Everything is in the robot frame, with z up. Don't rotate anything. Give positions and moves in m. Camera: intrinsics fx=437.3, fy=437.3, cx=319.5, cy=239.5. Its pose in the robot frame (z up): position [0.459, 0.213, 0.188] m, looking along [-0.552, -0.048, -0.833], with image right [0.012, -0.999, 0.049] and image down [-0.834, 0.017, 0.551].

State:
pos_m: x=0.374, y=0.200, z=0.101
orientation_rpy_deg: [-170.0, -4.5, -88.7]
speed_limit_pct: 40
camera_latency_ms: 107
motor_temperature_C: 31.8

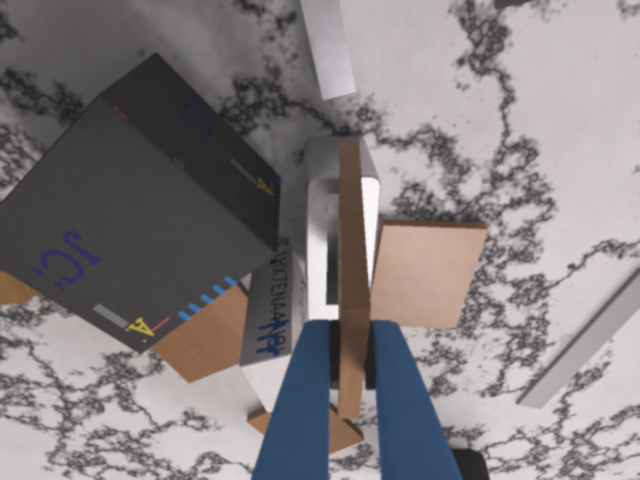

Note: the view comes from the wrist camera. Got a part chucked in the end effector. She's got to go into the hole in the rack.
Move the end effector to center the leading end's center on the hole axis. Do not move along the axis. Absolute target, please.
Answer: x=0.347, y=0.202, z=0.101
